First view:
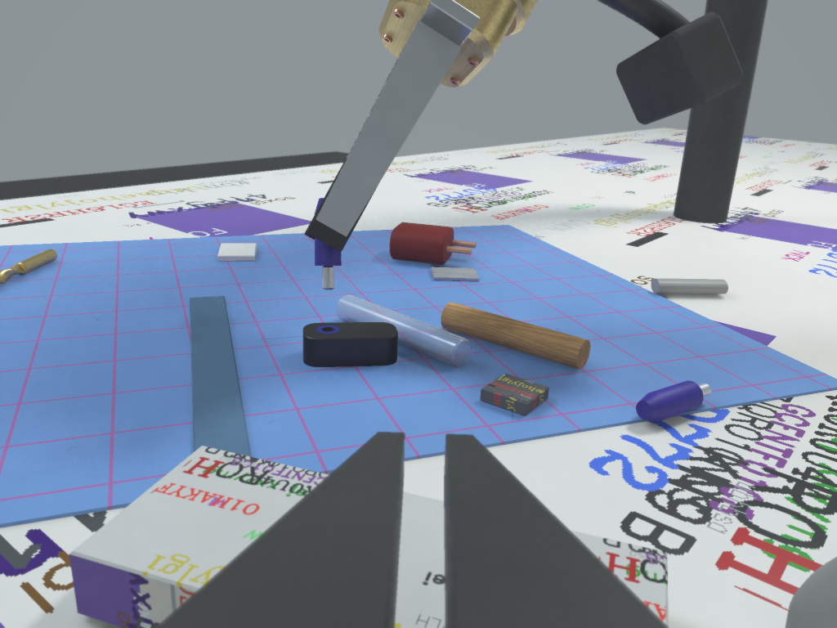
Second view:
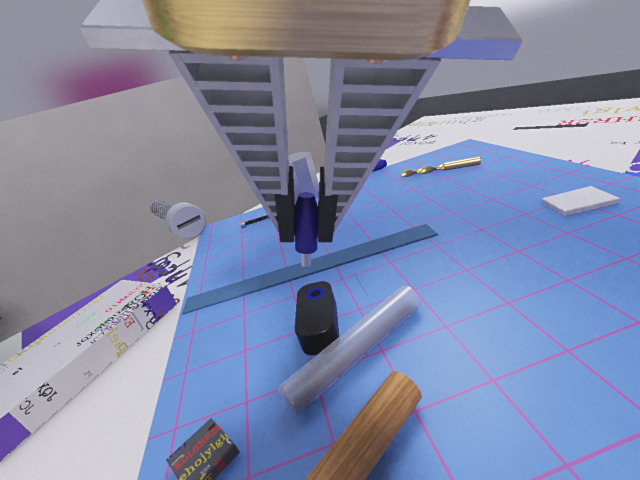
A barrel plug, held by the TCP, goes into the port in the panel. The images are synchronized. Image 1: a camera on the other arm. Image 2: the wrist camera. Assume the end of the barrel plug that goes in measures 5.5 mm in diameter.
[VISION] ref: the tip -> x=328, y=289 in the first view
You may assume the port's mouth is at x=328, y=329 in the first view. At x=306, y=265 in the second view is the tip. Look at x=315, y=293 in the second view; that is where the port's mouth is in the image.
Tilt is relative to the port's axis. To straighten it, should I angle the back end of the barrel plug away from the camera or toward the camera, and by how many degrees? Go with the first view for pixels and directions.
Toward the camera, 16 degrees

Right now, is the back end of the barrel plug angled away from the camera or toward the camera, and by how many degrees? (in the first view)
Away from the camera, 16 degrees

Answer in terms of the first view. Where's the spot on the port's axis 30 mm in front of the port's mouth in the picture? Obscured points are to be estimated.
x=328, y=268

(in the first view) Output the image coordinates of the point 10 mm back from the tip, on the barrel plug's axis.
x=328, y=267

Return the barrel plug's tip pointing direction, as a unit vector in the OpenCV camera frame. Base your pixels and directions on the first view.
[0.00, 1.00, 0.07]

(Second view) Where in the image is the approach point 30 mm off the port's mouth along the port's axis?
x=301, y=250

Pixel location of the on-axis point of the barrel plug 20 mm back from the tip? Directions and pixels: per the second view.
x=306, y=233

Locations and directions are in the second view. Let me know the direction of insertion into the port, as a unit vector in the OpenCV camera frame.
[0.25, 0.85, 0.45]

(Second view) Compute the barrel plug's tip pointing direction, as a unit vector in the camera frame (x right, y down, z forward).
[-0.02, 0.89, 0.46]

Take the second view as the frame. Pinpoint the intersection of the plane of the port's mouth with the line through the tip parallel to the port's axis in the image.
x=315, y=293

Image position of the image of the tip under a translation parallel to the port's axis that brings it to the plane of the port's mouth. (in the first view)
x=328, y=329

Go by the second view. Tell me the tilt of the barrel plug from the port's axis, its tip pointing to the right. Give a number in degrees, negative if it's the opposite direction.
-16

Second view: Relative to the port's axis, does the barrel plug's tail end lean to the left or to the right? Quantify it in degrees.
16° right

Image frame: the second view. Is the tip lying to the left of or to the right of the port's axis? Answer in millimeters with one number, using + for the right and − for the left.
0
